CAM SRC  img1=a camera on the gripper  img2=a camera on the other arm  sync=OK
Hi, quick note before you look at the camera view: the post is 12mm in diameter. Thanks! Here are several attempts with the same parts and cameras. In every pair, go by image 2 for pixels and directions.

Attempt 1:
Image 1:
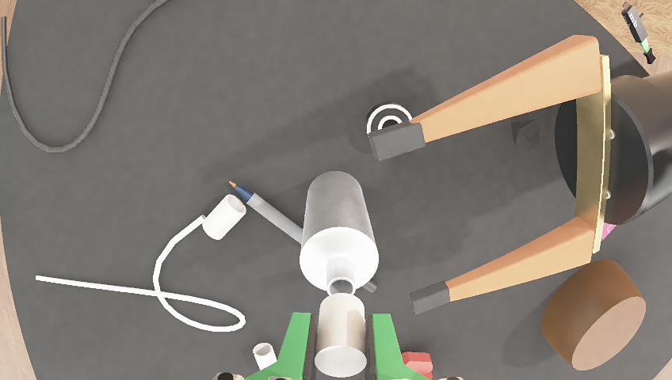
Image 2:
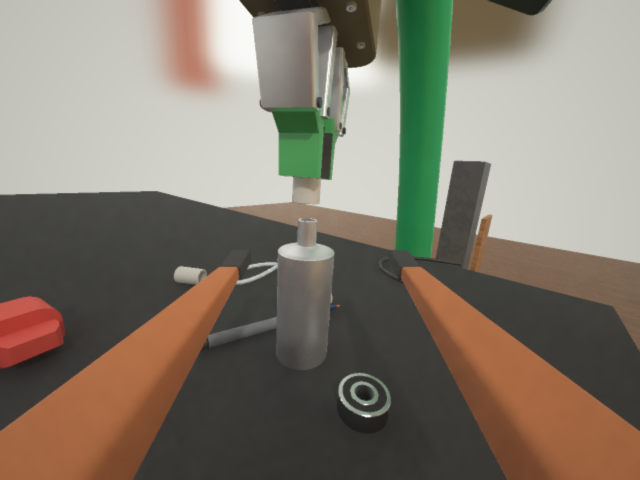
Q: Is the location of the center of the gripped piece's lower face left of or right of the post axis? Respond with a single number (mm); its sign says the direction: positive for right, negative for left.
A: -1.7
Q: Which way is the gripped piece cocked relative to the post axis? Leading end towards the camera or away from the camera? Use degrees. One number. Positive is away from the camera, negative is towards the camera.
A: -3
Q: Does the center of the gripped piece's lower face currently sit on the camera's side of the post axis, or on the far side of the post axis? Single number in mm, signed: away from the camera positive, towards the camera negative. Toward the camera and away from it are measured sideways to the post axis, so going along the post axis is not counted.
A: 0.7

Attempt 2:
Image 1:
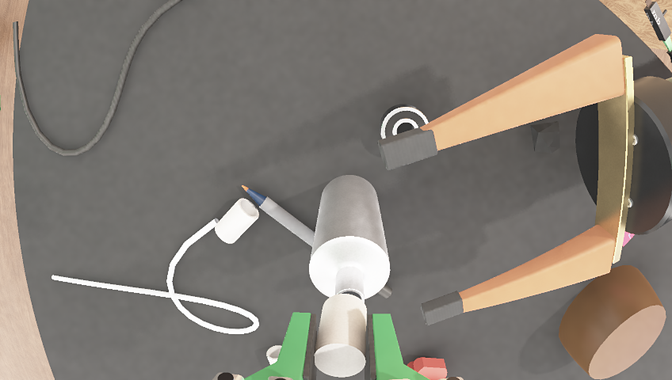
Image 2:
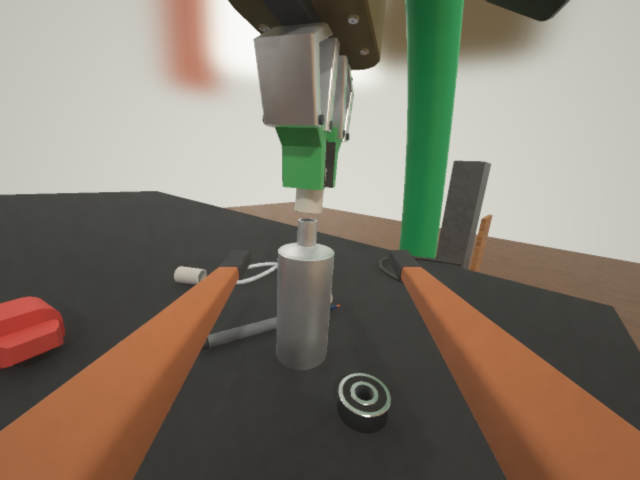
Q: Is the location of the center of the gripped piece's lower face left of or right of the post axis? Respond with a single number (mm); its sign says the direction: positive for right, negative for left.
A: -0.1
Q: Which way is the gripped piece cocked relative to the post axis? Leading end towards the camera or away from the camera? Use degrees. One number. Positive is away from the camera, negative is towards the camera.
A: -2
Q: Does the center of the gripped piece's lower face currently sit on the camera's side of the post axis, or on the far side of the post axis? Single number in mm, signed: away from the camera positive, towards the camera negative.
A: 2.1

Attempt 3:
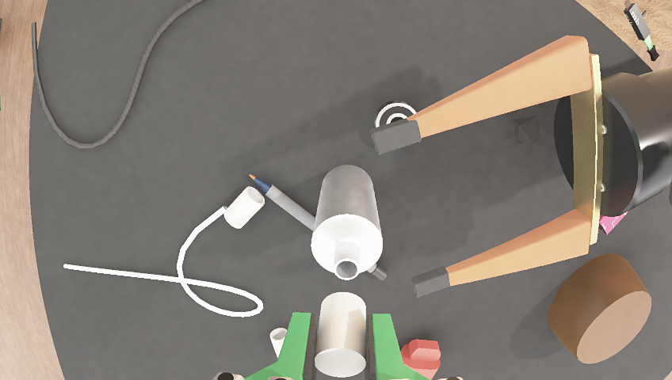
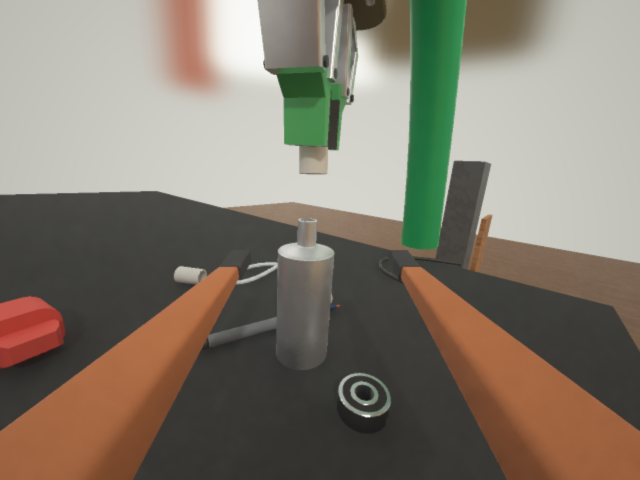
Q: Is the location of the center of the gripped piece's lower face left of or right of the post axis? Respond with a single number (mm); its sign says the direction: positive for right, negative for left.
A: 2.0
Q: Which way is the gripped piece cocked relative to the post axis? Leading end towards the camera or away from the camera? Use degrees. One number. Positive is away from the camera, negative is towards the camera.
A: -3
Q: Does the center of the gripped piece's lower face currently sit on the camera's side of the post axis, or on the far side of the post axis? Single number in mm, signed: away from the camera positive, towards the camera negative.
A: 0.4
